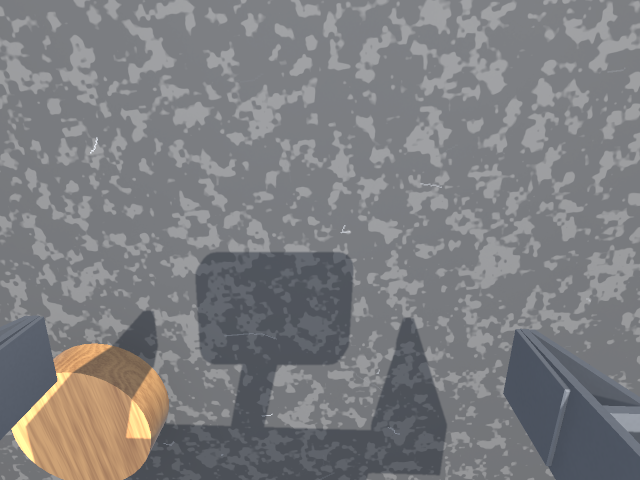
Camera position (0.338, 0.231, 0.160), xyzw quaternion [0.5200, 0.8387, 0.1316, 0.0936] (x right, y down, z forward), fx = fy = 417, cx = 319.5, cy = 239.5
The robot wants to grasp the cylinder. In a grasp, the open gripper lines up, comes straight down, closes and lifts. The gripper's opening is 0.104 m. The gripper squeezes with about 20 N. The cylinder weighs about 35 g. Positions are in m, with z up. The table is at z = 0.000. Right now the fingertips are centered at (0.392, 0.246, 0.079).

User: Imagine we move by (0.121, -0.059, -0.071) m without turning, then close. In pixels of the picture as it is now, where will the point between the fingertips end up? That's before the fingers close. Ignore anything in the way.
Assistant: (70, 418)

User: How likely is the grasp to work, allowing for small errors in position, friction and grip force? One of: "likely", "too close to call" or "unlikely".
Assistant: likely

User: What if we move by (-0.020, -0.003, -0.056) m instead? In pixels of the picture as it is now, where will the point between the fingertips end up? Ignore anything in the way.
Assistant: (314, 211)

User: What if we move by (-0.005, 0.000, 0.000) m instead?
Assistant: (287, 338)
